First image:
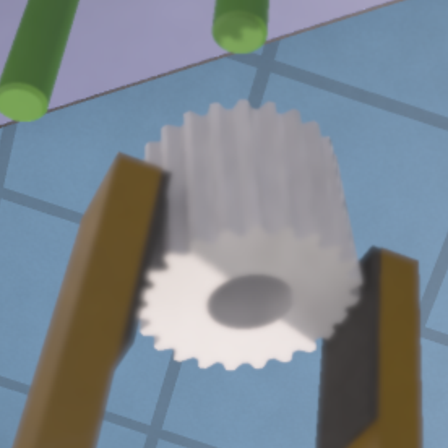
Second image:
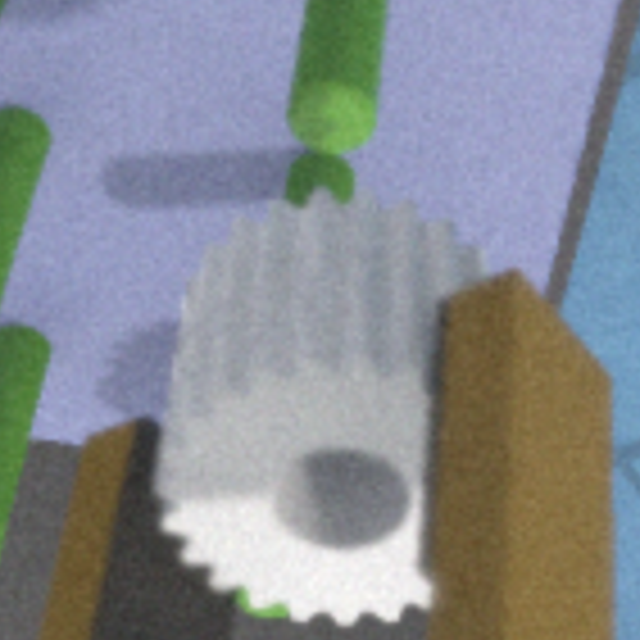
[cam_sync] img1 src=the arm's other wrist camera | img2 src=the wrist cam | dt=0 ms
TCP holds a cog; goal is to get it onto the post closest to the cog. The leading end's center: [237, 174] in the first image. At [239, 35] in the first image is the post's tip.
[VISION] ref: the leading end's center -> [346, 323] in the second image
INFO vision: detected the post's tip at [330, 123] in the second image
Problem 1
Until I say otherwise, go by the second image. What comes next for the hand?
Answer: Swing the cog's tail end 2° left and 7° away from the camera, pivoting on its leading end. Move the cog 2.8 mm left. Then guide it straight on.
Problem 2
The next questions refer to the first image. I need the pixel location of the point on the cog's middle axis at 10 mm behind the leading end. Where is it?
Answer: [244, 245]
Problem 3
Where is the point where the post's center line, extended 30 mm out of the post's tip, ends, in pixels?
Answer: [222, 222]
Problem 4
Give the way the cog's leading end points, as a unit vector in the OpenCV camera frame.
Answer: [-0.17, -0.61, 0.78]
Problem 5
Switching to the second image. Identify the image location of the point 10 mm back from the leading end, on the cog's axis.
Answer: [343, 422]
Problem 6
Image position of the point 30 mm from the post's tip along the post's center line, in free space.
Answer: [293, 416]
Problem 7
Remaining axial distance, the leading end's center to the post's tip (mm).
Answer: 21.0 mm
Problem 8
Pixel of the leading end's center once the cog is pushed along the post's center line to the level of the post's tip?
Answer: [366, 129]
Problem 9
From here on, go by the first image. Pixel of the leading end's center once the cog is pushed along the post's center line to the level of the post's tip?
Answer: [247, 51]
